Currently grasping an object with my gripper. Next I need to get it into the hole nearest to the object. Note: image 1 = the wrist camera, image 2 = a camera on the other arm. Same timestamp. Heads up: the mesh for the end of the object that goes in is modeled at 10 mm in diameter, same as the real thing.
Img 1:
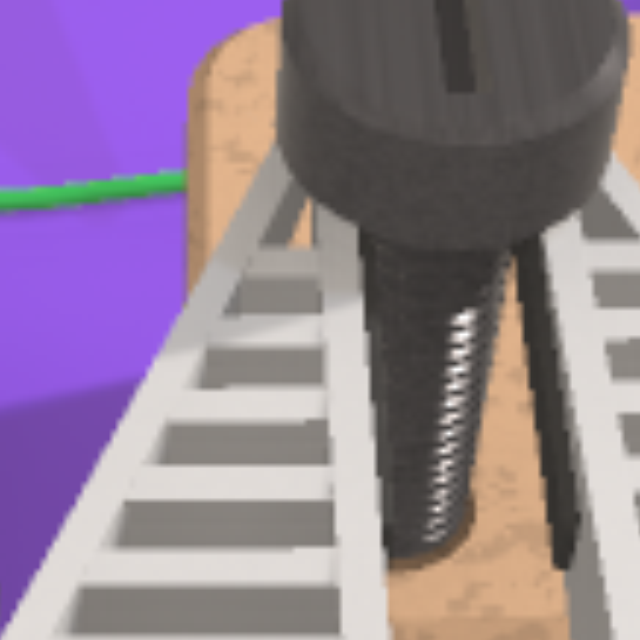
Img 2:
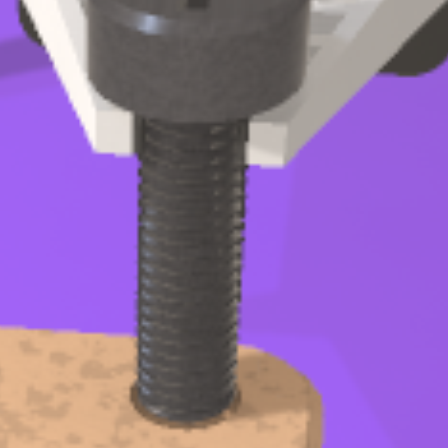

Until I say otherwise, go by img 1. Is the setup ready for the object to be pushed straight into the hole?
Yes. It's lined up and straight, so push it straight in.
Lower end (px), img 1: (393, 503)
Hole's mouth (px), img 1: (393, 505)
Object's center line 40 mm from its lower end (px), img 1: (451, 70)
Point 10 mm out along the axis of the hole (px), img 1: (405, 414)
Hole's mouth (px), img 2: (185, 395)
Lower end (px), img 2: (185, 394)
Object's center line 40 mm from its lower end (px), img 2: (197, 21)
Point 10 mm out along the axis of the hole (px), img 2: (188, 311)
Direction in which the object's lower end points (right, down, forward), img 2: [0.04, 0.74, 0.67]
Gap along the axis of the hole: 0 mm
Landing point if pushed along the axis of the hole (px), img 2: (185, 395)
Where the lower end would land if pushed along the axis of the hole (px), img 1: (393, 504)
